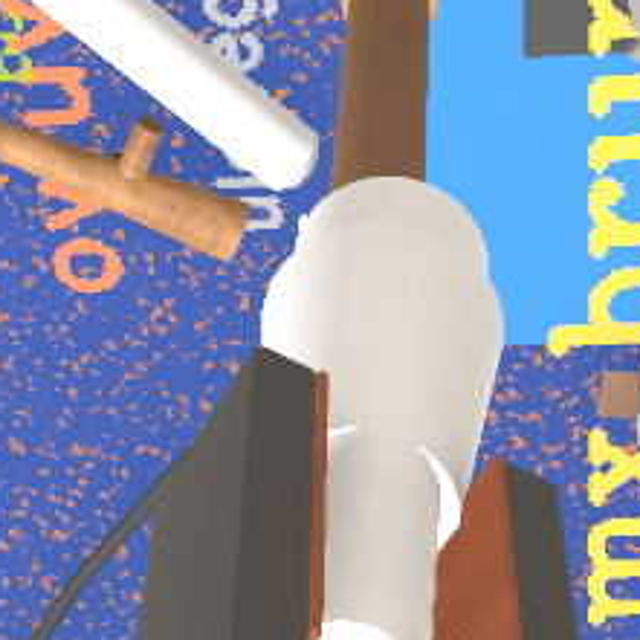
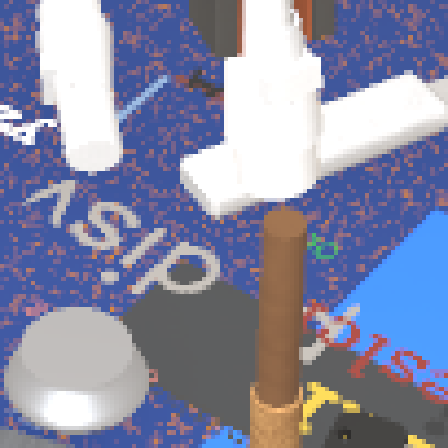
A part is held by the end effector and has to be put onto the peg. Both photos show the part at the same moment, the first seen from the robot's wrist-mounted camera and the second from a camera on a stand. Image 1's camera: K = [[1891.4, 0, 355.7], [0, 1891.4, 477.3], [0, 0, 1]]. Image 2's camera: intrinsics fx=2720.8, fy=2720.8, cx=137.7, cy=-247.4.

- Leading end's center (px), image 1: (391, 264)
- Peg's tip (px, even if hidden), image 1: (375, 236)
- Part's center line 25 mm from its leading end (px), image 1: (374, 394)
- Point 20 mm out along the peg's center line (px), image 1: (368, 349)
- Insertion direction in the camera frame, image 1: [0.04, -0.65, 0.76]
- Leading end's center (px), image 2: (278, 173)
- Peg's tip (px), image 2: (285, 222)
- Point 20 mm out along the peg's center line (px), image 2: (288, 156)
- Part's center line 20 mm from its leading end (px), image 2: (271, 103)
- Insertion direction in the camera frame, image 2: [-0.01, 0.84, 0.54]
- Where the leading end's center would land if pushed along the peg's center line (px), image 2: (276, 210)
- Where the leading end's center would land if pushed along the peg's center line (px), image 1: (394, 203)

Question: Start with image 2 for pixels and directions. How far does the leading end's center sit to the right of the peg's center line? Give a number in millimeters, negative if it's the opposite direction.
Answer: -2.1

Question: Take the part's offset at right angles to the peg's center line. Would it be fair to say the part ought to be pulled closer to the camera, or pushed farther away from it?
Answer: pulled

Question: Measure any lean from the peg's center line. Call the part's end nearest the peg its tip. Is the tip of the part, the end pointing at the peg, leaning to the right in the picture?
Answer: Yes

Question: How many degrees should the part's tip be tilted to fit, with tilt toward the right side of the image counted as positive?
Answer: -6°

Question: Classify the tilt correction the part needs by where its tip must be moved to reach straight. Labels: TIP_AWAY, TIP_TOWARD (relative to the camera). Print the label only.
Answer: TIP_AWAY

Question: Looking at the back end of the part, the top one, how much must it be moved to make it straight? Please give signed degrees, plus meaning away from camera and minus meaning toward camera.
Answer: -2°
